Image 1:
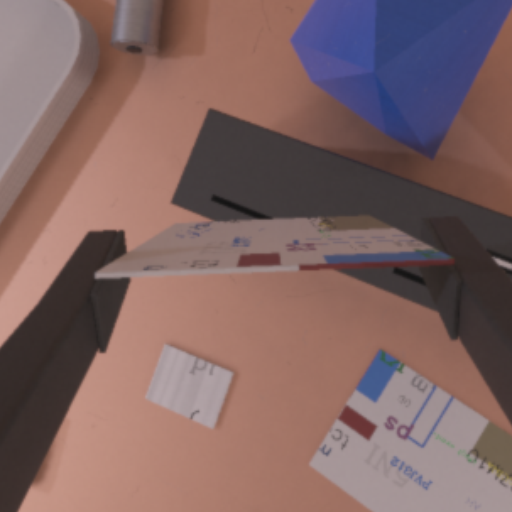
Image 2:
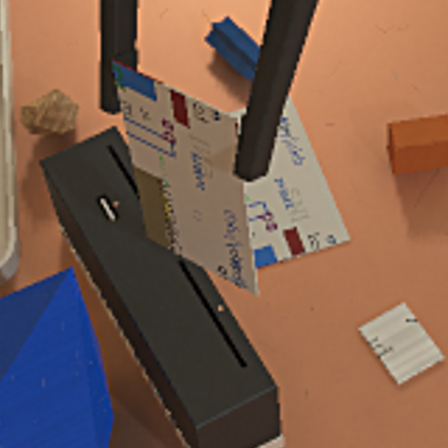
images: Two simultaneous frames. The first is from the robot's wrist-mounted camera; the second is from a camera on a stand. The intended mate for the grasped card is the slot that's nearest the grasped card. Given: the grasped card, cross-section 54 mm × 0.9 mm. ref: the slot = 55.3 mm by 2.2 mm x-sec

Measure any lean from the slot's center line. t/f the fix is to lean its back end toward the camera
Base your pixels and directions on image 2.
true

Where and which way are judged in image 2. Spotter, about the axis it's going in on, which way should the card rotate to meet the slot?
Clockwise

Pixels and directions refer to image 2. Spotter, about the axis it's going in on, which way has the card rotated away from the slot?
Counterclockwise

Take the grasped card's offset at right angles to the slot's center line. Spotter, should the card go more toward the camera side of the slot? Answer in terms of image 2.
Yes

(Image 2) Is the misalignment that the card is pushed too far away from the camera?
Yes

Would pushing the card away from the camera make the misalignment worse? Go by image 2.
Yes
